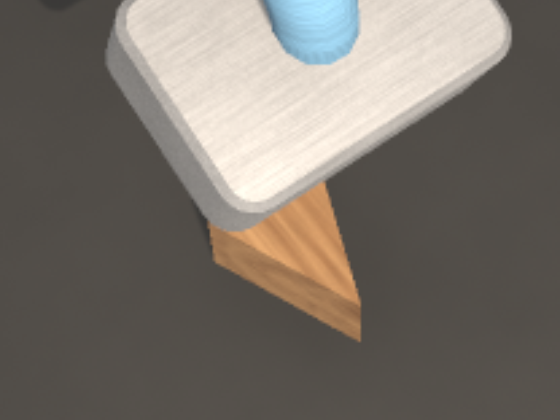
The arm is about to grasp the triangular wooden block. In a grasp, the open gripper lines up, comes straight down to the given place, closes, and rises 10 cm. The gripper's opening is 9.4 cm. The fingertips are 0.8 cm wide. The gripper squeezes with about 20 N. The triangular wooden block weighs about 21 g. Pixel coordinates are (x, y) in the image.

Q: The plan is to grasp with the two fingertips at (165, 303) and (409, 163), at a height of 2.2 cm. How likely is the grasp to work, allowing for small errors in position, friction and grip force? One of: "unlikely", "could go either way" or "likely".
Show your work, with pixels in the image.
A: Way in: clear.
The fingers overlap it by 0.9 cm from their tips.
Width at the pads: 3.3 cm
Once gripped, the pads press on it about 20° from head-on.
Weight: about 21 g
Center of mass: (295, 245), 0.3 cm horizontally from the middle of where it's gripped
The pads can hold that.
Answer: likely
